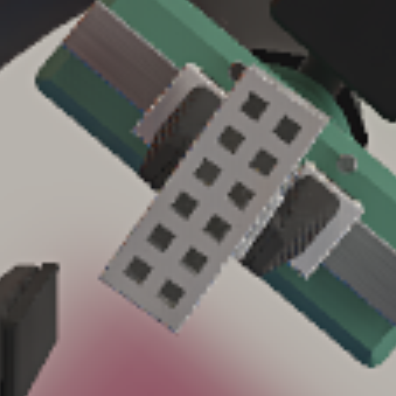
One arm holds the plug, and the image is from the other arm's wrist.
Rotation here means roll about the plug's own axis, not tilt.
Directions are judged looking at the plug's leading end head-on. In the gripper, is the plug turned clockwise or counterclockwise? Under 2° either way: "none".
Counterclockwise
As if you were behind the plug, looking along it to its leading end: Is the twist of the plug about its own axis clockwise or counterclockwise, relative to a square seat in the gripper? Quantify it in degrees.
4.8° clockwise
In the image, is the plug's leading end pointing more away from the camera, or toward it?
Toward
